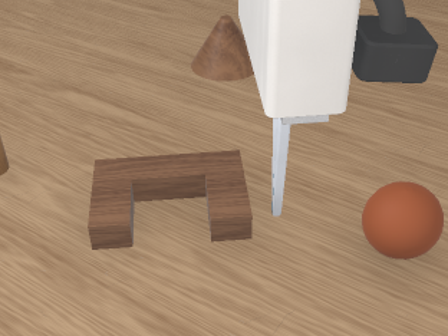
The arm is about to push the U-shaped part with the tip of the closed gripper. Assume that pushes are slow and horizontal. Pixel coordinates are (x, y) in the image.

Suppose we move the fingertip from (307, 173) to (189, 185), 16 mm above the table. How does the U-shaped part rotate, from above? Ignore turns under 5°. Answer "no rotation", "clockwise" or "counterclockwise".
no rotation

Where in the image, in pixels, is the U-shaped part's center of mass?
(169, 192)

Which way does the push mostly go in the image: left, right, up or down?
left
